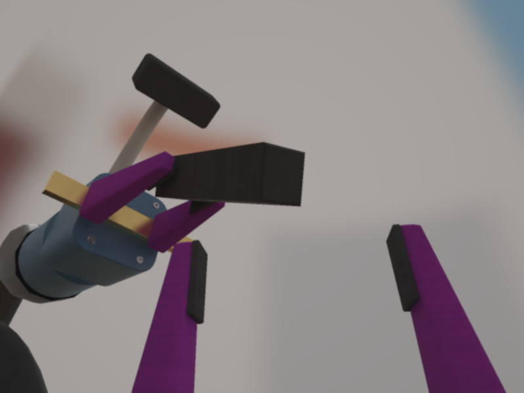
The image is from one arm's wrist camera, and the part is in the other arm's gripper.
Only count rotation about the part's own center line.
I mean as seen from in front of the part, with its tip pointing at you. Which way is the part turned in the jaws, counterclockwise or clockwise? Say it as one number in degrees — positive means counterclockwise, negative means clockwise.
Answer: +22
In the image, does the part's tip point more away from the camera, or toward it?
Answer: Toward
